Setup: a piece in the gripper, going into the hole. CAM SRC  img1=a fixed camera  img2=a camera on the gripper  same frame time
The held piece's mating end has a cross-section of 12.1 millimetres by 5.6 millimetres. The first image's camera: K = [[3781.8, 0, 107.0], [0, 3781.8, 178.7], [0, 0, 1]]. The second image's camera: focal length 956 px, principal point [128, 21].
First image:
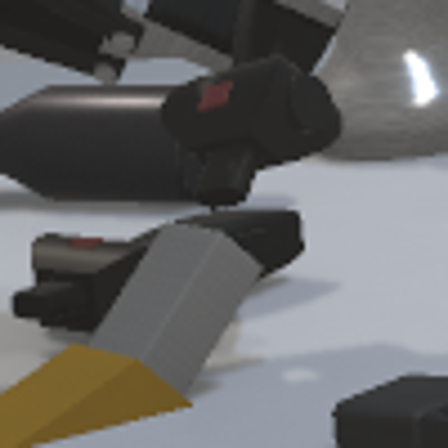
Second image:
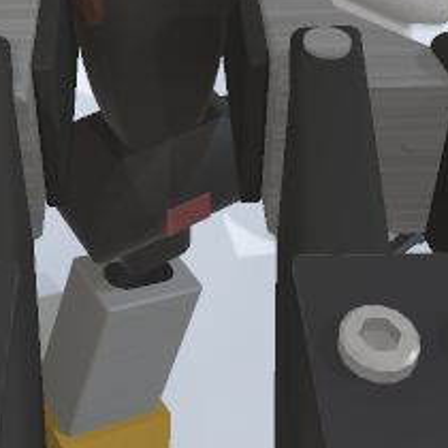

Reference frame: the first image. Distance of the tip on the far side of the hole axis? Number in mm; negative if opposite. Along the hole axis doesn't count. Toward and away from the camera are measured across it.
-1

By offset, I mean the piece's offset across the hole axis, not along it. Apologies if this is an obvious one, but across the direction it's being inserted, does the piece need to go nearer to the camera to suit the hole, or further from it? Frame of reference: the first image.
further

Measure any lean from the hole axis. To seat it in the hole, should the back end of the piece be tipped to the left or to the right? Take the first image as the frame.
right

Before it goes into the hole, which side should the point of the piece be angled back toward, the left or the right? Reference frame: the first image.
It should be angled back toward the left.

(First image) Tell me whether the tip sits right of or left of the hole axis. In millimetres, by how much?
4 mm left

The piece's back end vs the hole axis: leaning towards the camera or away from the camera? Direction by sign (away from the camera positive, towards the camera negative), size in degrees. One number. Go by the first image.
16

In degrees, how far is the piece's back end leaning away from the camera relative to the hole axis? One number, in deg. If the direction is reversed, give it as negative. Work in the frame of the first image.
16
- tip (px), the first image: [219, 198]
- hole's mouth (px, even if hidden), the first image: [214, 244]
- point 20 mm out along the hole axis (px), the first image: [270, 155]
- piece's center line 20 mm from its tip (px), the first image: [252, 112]
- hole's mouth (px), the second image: [138, 271]
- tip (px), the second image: [155, 251]
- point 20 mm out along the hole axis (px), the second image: [172, 173]
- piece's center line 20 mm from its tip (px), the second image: [153, 158]
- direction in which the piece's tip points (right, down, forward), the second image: [0.03, 0.81, 0.58]
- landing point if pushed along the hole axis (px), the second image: [142, 288]
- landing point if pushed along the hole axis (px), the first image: [198, 232]

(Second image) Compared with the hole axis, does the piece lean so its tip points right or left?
right

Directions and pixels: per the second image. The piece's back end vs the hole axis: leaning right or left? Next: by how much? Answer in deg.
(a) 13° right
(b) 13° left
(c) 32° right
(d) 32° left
b

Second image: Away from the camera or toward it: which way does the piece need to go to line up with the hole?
away

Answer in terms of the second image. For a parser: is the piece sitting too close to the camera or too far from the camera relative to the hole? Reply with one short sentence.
It is too close to the camera.
